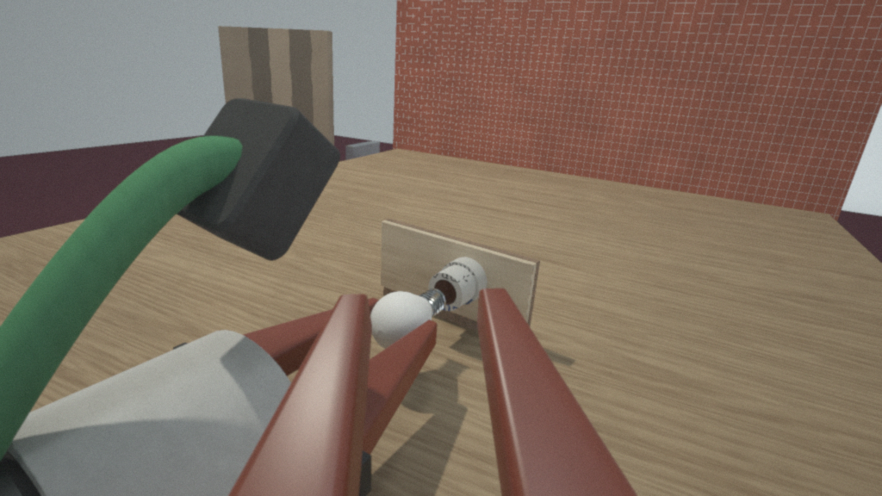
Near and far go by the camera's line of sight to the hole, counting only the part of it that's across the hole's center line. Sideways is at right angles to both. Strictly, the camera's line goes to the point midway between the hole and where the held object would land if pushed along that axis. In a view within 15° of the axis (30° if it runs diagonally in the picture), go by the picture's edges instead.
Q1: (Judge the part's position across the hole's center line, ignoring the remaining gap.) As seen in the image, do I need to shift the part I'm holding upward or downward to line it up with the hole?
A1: upward
